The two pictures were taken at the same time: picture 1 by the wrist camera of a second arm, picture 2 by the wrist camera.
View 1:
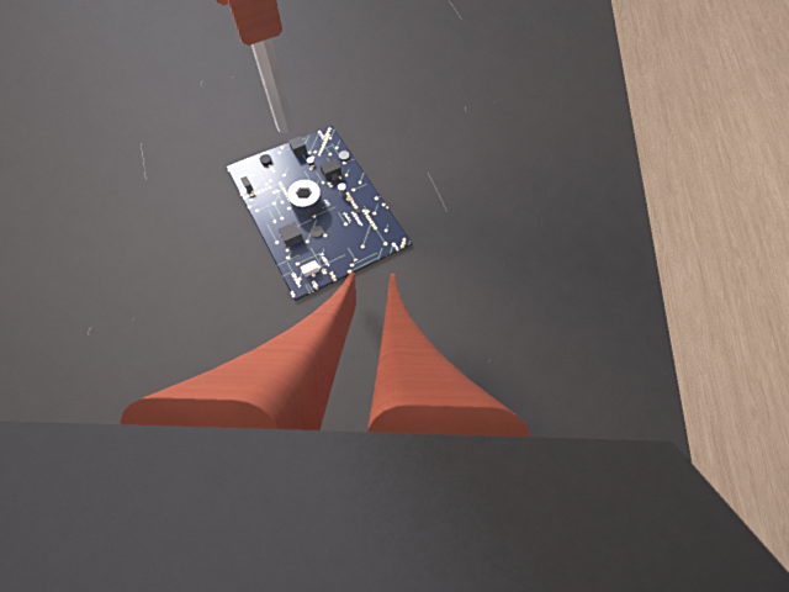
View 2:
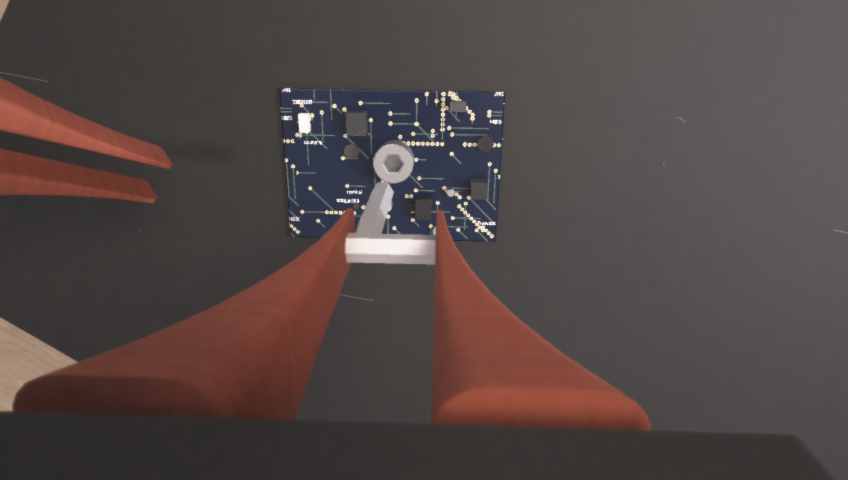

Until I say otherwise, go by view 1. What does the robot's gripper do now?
It's lined up and straight, so guide it straight in.
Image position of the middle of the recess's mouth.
(303, 192)
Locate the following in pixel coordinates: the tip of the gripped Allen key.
(285, 128)
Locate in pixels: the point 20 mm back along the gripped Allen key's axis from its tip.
(275, 90)
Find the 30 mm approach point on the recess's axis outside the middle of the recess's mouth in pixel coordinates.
(292, 153)
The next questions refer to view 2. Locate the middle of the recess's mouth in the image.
(392, 164)
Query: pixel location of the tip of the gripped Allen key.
(383, 191)
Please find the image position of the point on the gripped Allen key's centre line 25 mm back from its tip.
(375, 211)
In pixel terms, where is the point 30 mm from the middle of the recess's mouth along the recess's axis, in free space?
(386, 180)
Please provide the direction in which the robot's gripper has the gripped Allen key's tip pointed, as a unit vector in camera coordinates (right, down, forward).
[0.03, -0.35, 0.94]
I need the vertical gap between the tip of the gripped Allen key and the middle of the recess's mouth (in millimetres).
46.1
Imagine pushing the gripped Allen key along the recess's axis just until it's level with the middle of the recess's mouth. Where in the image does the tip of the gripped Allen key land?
(392, 164)
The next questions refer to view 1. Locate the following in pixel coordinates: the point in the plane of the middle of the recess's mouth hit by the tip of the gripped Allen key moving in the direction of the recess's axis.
(303, 192)
